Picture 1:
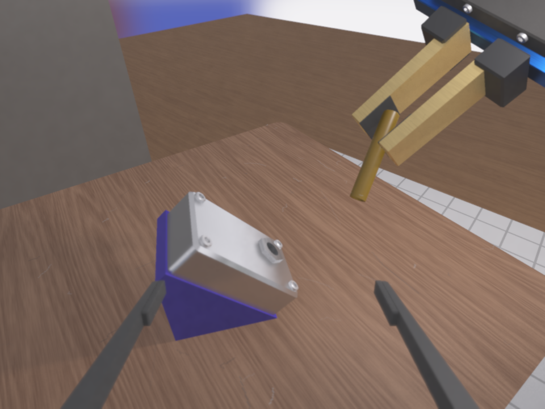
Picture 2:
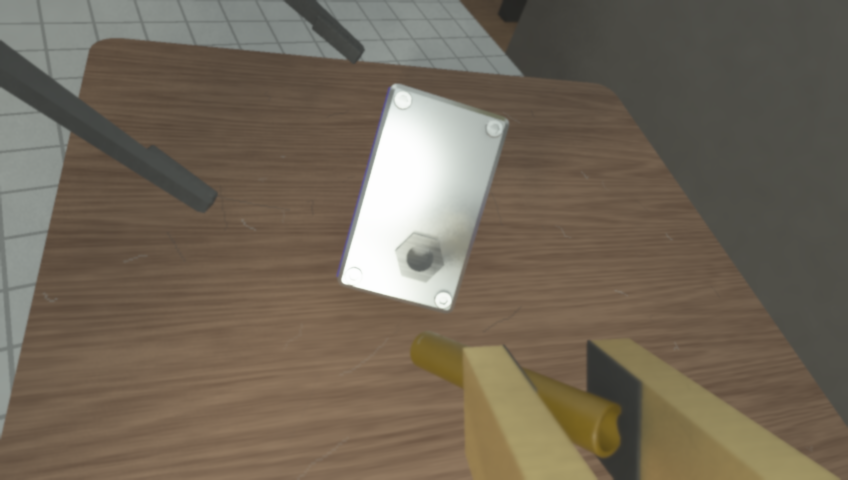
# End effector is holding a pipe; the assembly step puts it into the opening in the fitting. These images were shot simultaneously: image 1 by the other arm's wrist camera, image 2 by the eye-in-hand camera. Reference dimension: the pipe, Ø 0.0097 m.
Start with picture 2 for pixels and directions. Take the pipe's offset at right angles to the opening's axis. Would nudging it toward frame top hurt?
No
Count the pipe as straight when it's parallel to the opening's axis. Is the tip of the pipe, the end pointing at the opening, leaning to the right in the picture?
No
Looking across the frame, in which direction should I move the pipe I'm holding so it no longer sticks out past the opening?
To the right.
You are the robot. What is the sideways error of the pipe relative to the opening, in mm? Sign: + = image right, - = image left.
-3.0 mm
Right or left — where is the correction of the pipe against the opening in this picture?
Right
